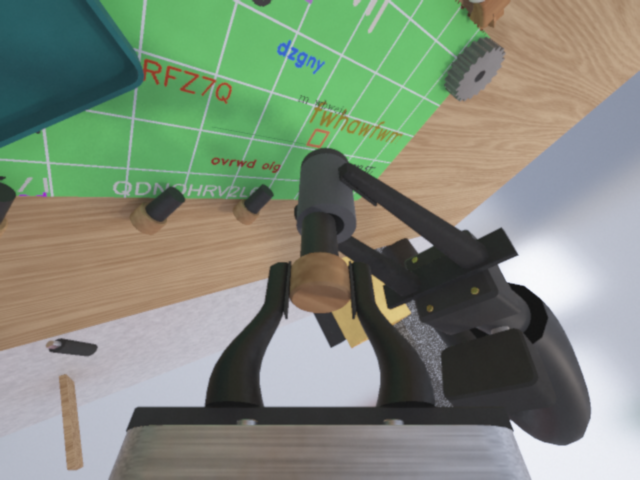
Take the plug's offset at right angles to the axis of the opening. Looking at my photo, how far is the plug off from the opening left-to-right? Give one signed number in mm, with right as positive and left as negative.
-4 mm
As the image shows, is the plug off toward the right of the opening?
No
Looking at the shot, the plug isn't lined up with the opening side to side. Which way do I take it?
Right
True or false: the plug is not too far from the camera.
True
